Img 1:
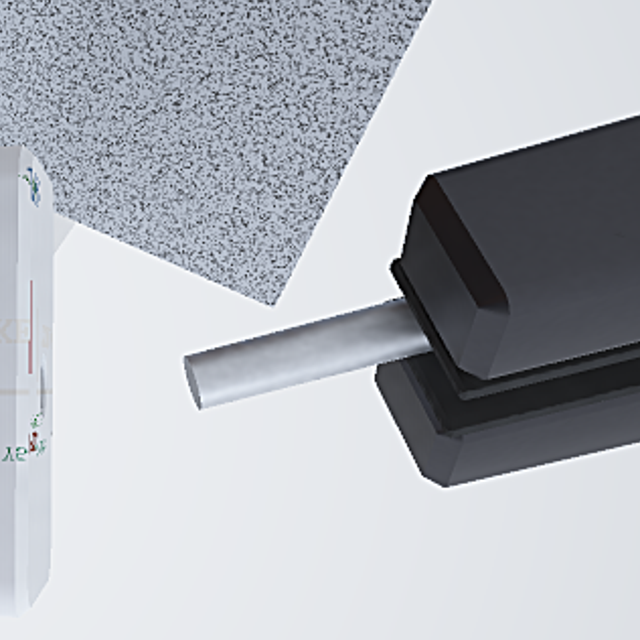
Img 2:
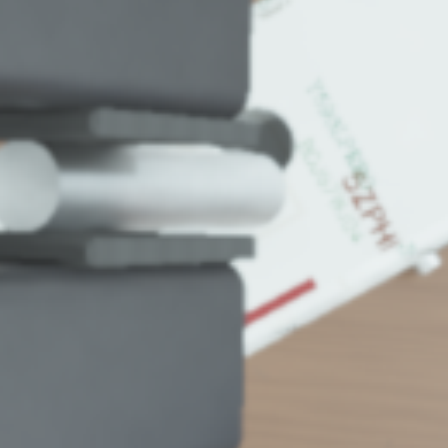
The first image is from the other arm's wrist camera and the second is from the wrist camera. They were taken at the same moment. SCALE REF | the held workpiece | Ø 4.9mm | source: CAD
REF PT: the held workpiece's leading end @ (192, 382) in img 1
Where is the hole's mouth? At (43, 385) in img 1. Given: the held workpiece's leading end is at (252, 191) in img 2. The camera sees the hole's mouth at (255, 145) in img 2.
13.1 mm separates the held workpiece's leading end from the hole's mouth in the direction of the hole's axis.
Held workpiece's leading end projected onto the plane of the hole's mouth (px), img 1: (38, 381)
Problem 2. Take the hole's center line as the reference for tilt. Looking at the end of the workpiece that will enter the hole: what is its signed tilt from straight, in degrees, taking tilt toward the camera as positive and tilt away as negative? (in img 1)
8°
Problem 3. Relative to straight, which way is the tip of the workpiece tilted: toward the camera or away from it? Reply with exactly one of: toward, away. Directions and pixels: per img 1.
toward
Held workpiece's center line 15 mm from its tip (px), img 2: (140, 188)
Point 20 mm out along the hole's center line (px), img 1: (274, 387)
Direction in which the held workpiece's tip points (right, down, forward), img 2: [0.50, 0.01, 0.87]
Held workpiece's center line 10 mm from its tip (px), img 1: (310, 351)
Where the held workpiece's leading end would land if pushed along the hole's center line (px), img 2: (278, 197)
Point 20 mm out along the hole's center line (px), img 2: (209, 127)
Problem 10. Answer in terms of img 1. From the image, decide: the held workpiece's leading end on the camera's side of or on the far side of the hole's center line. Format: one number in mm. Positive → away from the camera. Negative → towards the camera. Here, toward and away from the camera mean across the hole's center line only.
-4.1
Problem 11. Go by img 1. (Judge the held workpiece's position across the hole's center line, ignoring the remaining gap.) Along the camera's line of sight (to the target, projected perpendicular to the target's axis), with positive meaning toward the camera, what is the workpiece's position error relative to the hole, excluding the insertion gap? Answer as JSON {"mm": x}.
{"mm": 4.1}
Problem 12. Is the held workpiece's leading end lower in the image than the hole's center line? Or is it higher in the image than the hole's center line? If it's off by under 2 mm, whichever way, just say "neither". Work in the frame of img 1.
neither
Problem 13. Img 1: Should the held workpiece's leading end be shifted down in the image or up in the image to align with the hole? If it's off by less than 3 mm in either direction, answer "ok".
ok
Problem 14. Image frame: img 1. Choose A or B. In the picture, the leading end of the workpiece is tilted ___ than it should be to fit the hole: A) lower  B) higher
A
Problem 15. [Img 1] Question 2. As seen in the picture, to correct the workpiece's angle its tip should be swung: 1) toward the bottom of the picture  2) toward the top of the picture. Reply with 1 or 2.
2
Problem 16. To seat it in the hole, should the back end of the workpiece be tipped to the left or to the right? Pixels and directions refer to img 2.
right
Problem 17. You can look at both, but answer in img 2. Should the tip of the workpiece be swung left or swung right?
It should be swung left.
